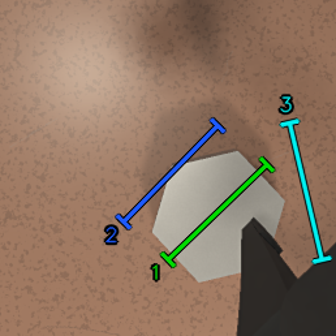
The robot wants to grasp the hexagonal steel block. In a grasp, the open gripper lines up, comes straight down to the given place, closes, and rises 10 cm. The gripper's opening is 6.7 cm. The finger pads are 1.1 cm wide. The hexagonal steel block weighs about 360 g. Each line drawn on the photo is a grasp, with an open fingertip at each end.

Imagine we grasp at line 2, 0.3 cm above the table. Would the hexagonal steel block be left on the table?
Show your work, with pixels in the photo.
Open fingertips: (123, 221) and (217, 125)
Way in: clear.
The fingers overlap it by 1.5 cm from their tips.
They meet a corner or a slope.
That's too steep for friction to hold.
Answer: Yes.
